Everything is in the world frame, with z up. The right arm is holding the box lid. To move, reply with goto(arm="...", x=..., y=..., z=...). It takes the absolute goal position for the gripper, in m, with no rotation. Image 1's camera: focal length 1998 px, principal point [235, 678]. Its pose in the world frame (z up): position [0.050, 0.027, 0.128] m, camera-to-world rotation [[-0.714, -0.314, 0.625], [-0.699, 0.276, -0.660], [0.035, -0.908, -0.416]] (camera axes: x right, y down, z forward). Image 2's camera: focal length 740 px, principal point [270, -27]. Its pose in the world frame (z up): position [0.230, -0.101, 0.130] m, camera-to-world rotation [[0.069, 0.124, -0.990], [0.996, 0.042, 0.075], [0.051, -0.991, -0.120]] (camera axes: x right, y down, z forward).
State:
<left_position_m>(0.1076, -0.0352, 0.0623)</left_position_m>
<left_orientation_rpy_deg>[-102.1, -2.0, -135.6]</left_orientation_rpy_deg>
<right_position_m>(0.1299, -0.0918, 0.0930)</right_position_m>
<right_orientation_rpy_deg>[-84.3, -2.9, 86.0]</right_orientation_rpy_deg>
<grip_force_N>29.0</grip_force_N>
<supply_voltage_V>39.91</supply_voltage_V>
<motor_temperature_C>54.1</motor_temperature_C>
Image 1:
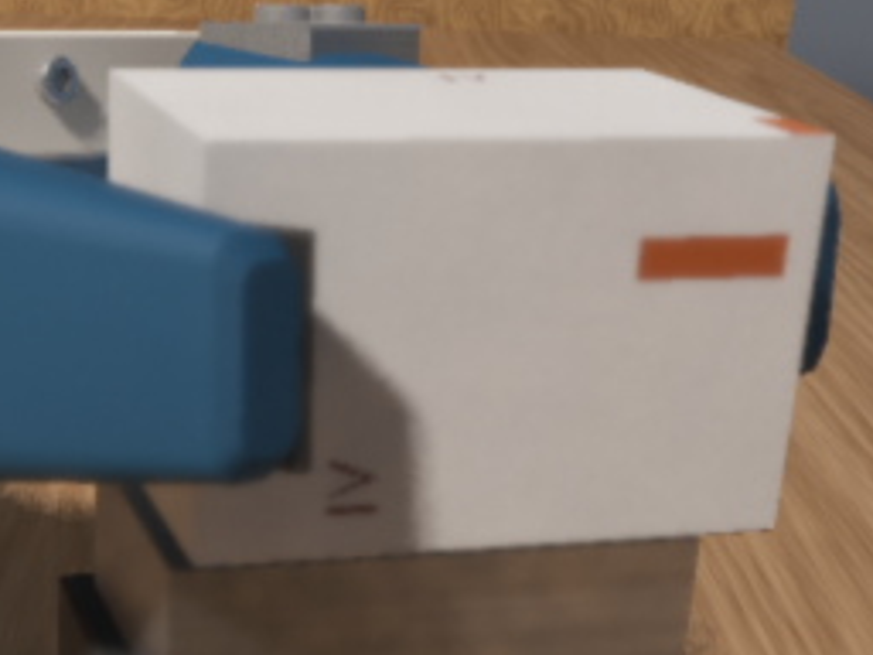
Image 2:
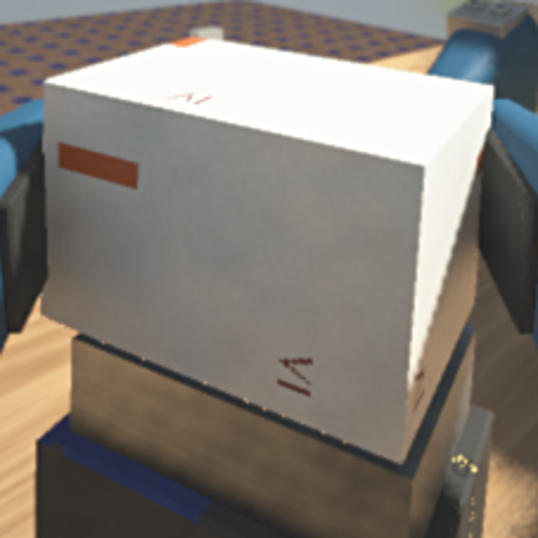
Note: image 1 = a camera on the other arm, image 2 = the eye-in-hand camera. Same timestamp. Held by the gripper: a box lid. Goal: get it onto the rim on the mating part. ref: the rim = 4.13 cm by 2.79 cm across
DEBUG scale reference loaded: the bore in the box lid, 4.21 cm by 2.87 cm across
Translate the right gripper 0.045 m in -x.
goto(arm="right", x=0.0849, y=-0.0918, z=0.0930)

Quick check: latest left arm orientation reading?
[-102.1, -2.0, -135.6]
